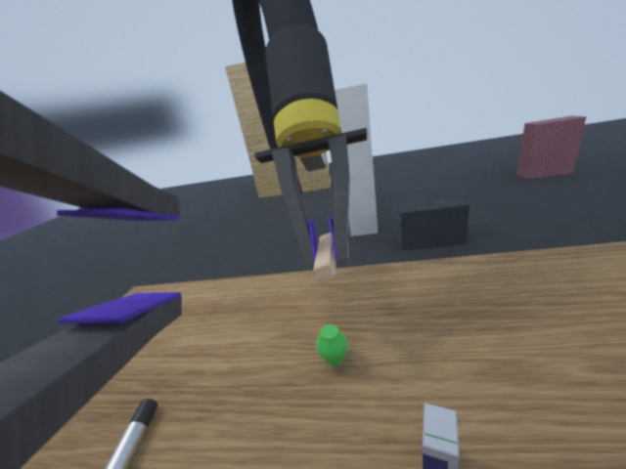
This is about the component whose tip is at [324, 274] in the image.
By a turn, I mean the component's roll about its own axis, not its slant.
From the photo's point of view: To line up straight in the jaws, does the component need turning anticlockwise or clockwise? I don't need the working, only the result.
clockwise
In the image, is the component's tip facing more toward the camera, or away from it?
toward
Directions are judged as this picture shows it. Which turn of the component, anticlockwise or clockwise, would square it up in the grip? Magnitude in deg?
12° clockwise
